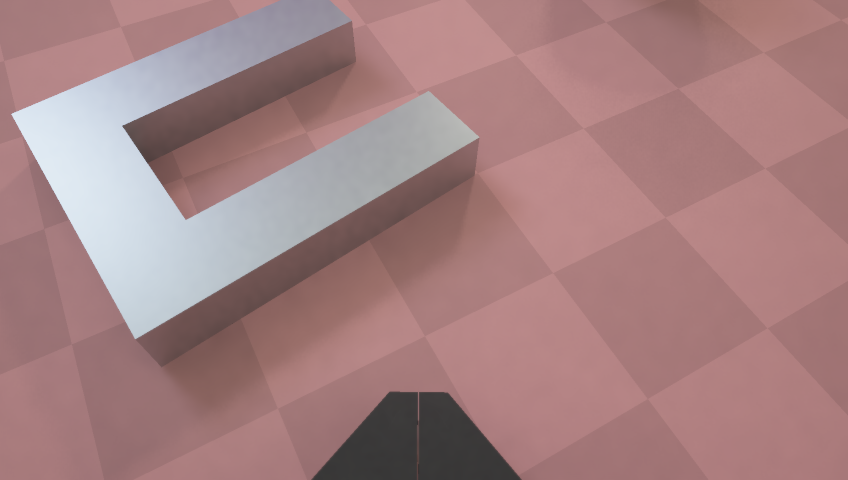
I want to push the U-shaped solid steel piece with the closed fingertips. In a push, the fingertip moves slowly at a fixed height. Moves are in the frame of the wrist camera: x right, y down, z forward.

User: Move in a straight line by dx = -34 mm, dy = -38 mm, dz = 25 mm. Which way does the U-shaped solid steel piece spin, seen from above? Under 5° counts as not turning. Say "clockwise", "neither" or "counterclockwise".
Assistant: neither
